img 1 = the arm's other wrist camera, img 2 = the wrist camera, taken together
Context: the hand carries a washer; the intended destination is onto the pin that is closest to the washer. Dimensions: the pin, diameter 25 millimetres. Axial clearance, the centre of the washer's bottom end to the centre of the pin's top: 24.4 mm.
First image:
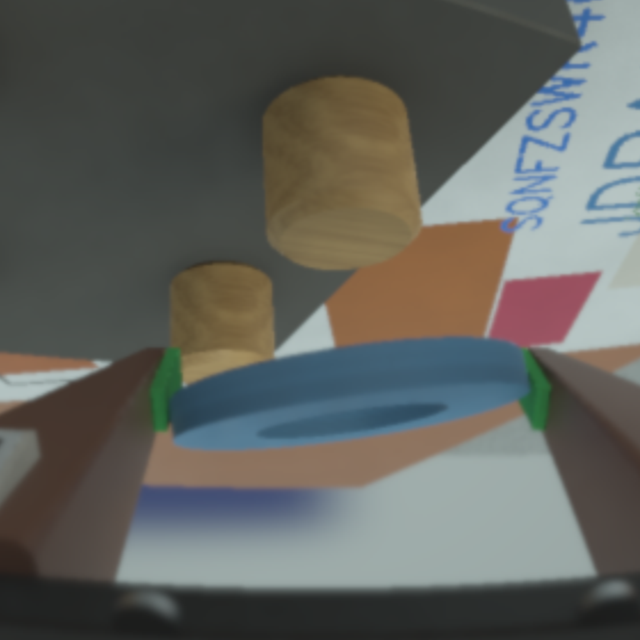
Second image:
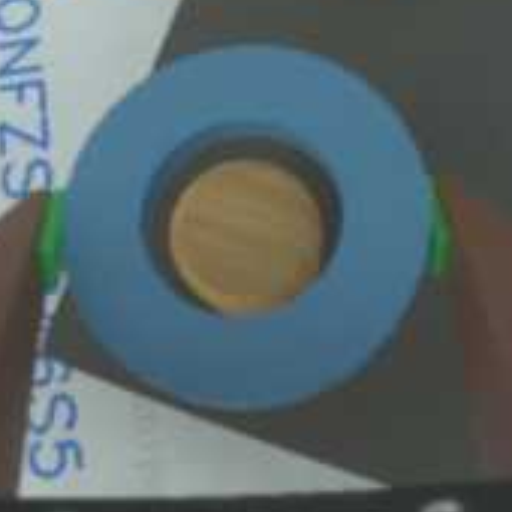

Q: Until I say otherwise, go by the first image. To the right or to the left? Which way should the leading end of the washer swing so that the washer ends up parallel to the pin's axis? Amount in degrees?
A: 4° right
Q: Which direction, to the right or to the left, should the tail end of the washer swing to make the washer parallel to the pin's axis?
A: Left
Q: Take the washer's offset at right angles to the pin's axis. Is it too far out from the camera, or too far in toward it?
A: Too far in toward the camera, 4 mm.
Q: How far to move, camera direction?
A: 4 mm away from the camera.
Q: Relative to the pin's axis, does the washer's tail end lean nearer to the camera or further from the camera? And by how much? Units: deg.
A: 8° further
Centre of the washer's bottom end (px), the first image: (346, 382)
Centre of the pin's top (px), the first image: (345, 241)
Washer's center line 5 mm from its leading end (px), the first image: (351, 417)
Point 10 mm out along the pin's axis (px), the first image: (350, 299)
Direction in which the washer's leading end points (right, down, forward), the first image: [-0.13, -0.95, 0.27]
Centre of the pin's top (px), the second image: (244, 232)
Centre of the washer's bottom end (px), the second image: (246, 227)
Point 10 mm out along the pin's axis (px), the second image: (239, 221)
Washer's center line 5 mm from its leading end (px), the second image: (241, 216)
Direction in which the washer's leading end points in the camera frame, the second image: [0.12, 0.35, 0.93]
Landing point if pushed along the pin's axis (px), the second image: (257, 252)
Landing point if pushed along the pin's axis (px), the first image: (334, 231)
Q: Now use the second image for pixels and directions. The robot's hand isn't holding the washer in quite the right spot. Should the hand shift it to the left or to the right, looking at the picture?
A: It should shift it to the left.
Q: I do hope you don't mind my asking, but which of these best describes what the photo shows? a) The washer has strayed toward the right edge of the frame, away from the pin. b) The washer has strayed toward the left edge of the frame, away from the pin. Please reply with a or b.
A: a
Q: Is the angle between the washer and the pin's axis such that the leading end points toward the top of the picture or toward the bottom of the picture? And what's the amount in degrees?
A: 7° down
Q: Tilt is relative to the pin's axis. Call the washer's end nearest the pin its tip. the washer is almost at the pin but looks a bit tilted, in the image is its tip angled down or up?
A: its tip is angled down.
